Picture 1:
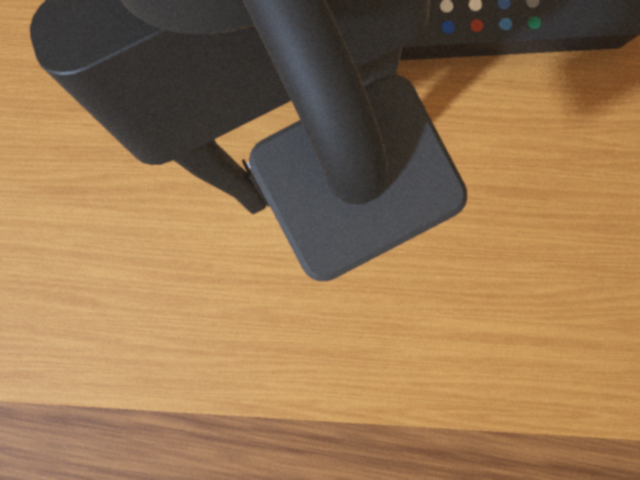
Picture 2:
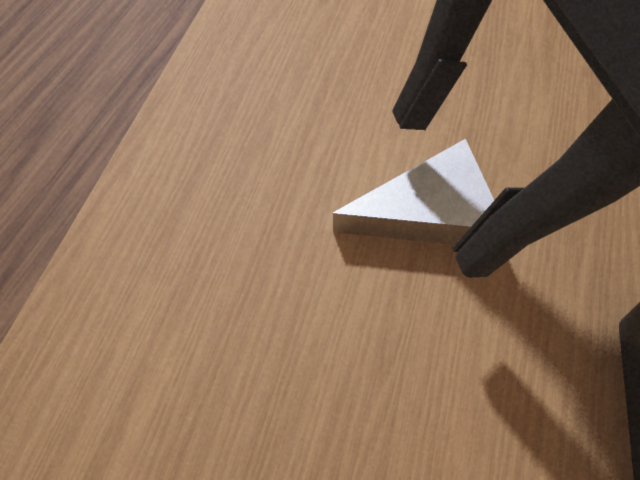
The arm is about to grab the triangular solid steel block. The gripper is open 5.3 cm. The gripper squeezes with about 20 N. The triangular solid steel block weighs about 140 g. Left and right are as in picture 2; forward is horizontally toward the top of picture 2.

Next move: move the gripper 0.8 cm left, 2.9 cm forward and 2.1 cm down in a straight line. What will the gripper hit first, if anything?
The triangular solid steel block
